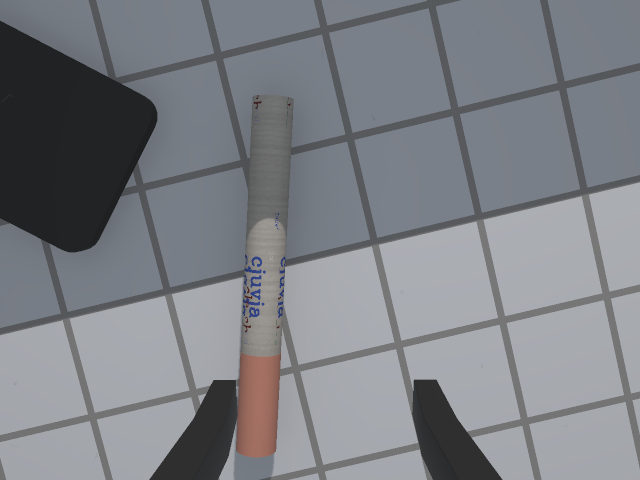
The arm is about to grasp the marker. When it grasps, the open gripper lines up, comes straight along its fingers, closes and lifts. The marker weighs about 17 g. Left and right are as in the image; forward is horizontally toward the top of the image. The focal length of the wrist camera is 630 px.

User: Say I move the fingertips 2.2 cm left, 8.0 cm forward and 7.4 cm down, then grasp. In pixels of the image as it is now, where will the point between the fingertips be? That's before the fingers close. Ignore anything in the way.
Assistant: [265, 126]

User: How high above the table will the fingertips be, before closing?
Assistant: 1.7 cm

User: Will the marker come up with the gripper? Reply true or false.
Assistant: false
